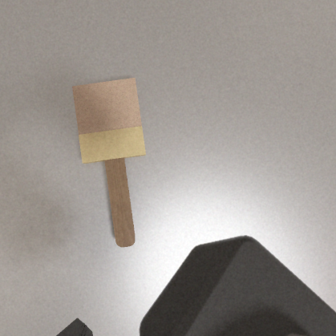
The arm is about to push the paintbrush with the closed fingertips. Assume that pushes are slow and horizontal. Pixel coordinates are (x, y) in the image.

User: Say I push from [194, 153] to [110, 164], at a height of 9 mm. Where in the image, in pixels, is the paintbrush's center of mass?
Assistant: [113, 147]

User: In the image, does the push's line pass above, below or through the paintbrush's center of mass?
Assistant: Below it

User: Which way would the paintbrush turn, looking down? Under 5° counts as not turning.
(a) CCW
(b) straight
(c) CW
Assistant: c
